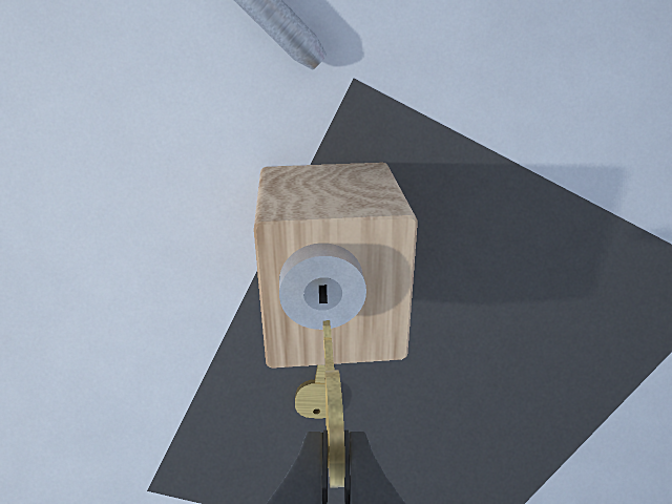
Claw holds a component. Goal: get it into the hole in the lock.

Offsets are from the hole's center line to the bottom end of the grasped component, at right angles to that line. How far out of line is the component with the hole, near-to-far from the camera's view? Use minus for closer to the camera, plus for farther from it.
+3.0 mm

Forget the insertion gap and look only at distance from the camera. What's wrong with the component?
Too far from the camera.

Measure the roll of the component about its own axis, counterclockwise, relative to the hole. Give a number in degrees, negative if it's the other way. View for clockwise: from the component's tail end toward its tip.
0

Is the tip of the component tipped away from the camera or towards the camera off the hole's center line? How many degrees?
Away, 1°

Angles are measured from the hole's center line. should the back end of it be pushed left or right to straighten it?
right

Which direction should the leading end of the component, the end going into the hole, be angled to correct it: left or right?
left
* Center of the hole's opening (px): (323, 294)
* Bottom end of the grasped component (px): (326, 323)
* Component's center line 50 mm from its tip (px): (336, 454)
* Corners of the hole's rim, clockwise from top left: (318, 285), (327, 284), (327, 303), (319, 303)
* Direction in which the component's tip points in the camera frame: [-0.06, -0.46, 0.89]
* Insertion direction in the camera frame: [-0.09, -0.47, 0.88]

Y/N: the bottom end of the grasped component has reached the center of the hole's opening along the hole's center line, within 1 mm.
No
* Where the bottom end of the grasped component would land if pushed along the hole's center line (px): (323, 301)
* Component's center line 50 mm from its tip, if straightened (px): (342, 456)
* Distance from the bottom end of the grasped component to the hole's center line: 3.0 mm
